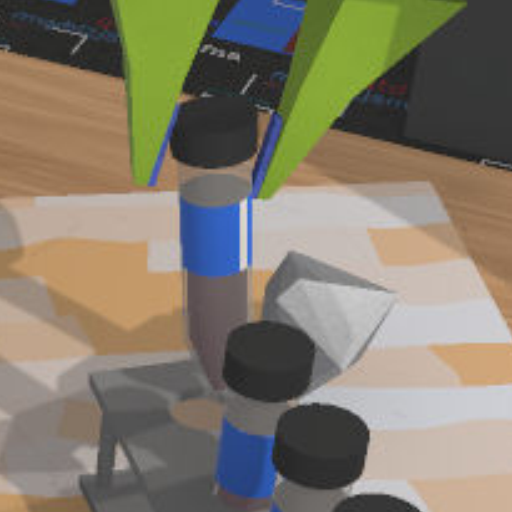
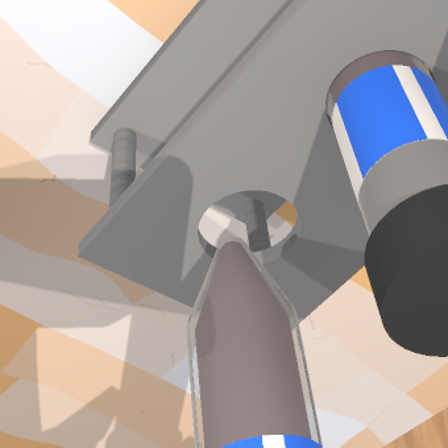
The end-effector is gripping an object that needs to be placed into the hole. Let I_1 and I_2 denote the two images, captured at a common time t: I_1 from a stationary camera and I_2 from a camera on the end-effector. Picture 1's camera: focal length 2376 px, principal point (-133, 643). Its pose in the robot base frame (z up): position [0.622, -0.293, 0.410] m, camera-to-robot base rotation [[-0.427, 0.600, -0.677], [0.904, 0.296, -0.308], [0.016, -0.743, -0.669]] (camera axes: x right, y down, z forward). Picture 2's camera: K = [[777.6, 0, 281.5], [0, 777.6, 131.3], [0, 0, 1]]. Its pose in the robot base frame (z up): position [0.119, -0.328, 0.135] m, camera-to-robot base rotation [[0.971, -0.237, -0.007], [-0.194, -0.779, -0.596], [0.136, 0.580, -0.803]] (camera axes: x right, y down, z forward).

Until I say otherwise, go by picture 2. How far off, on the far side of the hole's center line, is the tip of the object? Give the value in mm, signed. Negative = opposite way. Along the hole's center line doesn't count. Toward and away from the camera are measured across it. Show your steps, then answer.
Picture 2: tip at (231, 244), hole at (249, 229)
Picture 1: tip at (219, 389), hole at (203, 409)
Let g be the gap along the axis, d the offset away from picture 2's camera, and s the offset to the right in picture 2
s ≈ -3.6 mm
In picture 2 it looks 2.1 mm out along the axis: 0.68 g + 0.73 d + 0.01 s = 2.1
In picture 1 it looks 3.3 mm across the axis (right is positive): -0.93 d - 0.38 s = 3.3
Solving: g = 5.4 mm, d = -2.1 mm
Final answer: -2.1

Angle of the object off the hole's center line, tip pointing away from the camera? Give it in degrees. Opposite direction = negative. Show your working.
Tip at (231, 244)
30 mm back along its center line: (252, 400)
If it were straight, that would be at (248, 384)
The difference has a component of 17.2 px further from the camera
At about 4.07 px/mm, that's 17.2 / 4.07 = 4.2 mm
Its back end leans asin(4.2 / 30) = 8° that way, so its tip points nearer to the camera
Final answer: -8

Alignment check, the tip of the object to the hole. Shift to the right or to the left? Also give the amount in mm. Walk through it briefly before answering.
Tip at (231, 244), hole at (249, 229)
Gap along the axis ≈ 5.3 mm
Pushed straight in, it lands at (228, 224)
Its miss has a component of 19.6 px to the left
Scale that way ≈ 5.38 px/mm
Offset = 19.6 / 5.38 = 3.6 mm
Final answer: 3.6 mm right

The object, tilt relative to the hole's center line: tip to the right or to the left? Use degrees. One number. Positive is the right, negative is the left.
0
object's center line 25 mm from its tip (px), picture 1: (217, 309)
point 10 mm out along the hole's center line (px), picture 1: (208, 378)
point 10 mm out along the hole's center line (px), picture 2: (255, 268)
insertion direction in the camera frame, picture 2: [-0.14, -0.58, 0.80]
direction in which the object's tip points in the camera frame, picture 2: [-0.15, -0.69, 0.71]
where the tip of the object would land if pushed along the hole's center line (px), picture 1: (216, 405)
